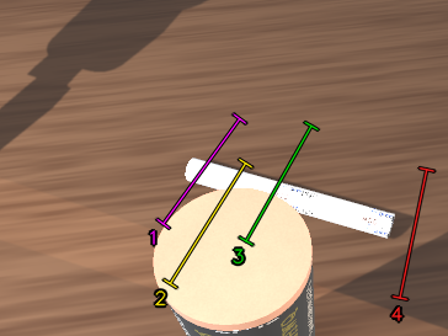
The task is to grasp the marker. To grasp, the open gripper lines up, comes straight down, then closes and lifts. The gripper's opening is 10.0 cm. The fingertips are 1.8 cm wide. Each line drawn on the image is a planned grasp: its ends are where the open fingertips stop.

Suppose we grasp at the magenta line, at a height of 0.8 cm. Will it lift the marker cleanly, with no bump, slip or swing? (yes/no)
yes
